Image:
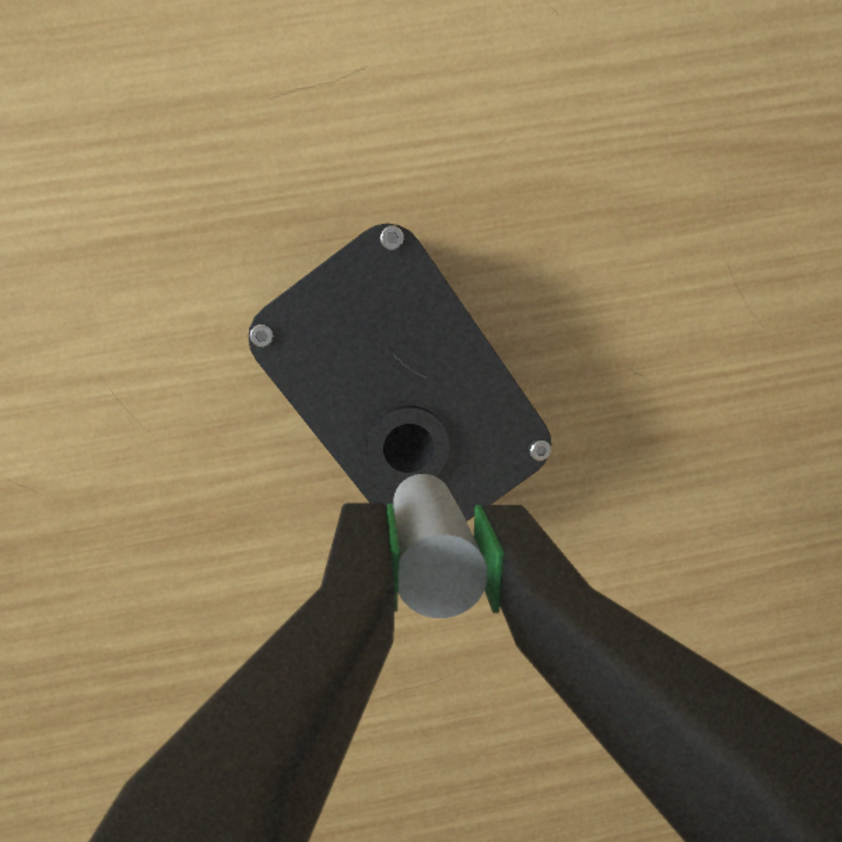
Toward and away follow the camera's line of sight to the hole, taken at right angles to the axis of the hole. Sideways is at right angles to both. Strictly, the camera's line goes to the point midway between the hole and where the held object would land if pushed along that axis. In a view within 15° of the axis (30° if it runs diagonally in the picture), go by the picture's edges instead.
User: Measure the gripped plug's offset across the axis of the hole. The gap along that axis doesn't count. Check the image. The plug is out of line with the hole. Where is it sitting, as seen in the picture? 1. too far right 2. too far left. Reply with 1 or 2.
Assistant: 2
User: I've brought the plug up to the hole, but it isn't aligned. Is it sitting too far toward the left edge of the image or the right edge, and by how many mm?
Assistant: The left edge, 2.2 mm
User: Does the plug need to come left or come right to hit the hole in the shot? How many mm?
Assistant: Right, 2.2 mm
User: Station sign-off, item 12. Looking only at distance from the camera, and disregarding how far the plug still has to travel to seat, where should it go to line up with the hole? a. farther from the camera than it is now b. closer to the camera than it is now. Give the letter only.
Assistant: a
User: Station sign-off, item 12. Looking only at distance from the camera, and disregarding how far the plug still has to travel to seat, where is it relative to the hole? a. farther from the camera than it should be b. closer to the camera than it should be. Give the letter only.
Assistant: b
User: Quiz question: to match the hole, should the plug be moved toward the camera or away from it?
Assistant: Away from it
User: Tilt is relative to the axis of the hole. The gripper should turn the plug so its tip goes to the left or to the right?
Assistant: So the tip goes to the left.
